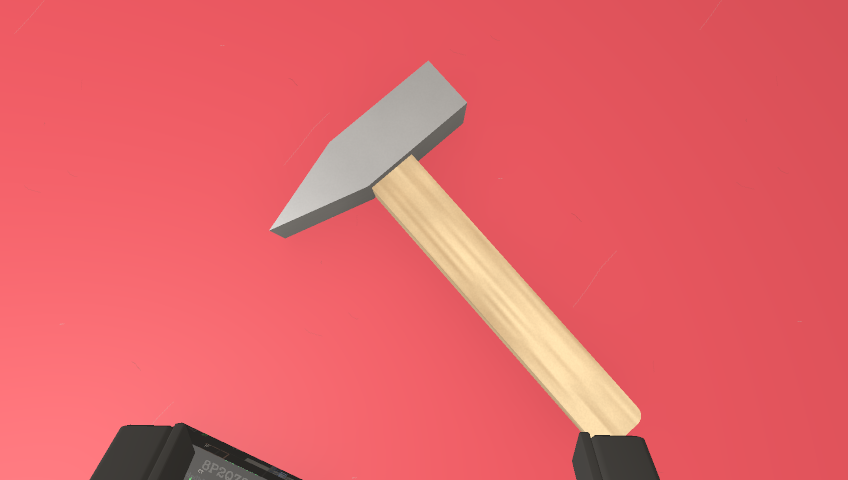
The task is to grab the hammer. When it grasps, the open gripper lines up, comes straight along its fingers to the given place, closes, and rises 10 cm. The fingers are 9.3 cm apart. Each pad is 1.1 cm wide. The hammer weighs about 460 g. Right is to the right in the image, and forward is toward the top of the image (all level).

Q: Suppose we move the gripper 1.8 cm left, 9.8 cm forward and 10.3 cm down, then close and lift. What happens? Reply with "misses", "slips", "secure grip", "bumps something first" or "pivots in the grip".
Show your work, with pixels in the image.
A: Open fingertips: (262, 162) and (466, 165)
Their height above the table: 1.3 cm
Way in: clear.
The fingers overlap it by 2.2 cm from their tips.
They meet a corner or a slope.
That's too steep for friction to hold.
Answer: slips
